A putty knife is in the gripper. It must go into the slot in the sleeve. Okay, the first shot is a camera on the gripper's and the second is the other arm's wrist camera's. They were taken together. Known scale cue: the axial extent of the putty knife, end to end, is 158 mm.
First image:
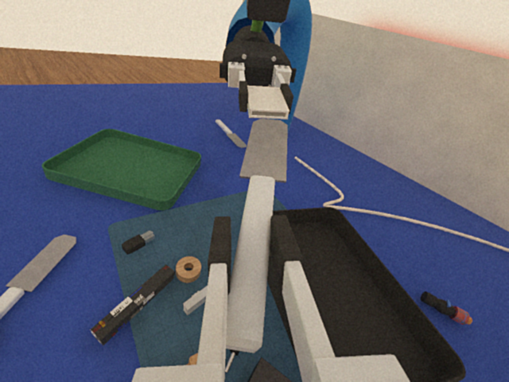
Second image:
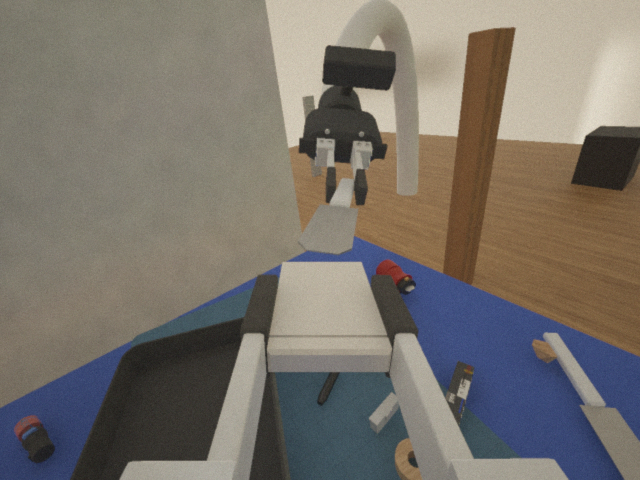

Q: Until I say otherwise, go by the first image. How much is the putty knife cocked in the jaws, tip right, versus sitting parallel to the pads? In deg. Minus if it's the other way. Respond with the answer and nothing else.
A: 10
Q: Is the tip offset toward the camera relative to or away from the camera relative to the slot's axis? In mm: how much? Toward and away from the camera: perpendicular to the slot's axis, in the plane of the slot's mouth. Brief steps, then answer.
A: The first image: tip at (270, 119), slot at (269, 114)
The second image: tip at (322, 252), slot at (321, 269)
Let g be the gap along the axis, d the offset away from the first image's camera, and s the offset to the right in the first image
s ≈ 0.2 mm
In the first image it looks 4.5 mm out along the axis: 0.47 g + 0.88 d = 4.5
In the second image it looks 8.1 mm out along the axis: 0.49 g - 0.77 d + 0.41 s = 8.1
Solving: g = 13.3 mm, d = -2.0 mm
Answer: toward, 2.0 mm
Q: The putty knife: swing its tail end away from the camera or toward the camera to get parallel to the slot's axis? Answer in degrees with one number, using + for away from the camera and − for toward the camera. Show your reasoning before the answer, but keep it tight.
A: Tip at (270, 119)
50 mm back along its center line: (265, 155)
If it were straight, that would be at (281, 156)
The difference has a component of 4.6 px toward the camera
At about 1.21 px/mm, that's 4.6 / 1.21 = 3.8 mm
Its tail end leans asin(3.8 / 50) = 4° that way, so its tip points away from the camera
Answer: 4
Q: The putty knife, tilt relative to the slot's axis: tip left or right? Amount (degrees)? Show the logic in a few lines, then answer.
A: Tip at (270, 119)
50 mm back along its center line: (265, 155)
If it were straight, that would be at (281, 156)
The difference has a component of 14.1 px left
At about 1.54 px/mm, that's 14.1 / 1.54 = 9.2 mm
Its tail end leans asin(9.2 / 50) = 11° that way, so its tip points right
Answer: right, 11 degrees
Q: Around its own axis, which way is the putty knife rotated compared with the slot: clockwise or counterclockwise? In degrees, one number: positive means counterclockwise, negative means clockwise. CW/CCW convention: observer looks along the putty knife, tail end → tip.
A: 3
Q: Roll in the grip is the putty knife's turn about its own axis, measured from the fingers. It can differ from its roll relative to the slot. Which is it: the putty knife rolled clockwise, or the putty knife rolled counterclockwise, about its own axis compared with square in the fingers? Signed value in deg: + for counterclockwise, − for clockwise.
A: 0
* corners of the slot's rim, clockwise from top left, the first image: (252, 111), (286, 113), (285, 117), (251, 115)
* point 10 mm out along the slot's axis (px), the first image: (270, 119)
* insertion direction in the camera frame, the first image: [-0.07, -0.69, 0.72]
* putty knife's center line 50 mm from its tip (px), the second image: (334, 218)
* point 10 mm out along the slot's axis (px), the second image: (321, 259)
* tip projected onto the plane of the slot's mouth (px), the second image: (323, 265)
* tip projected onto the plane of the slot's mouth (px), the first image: (268, 112)
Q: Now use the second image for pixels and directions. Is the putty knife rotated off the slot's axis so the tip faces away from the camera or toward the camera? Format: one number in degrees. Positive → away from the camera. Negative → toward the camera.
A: -1
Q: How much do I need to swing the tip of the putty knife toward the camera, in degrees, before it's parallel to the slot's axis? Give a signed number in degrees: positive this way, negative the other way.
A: -1
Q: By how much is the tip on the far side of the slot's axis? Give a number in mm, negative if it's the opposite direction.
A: -1.9
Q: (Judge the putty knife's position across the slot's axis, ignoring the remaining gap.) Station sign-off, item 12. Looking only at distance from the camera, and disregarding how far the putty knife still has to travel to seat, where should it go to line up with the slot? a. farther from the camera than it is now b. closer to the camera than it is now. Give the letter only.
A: a
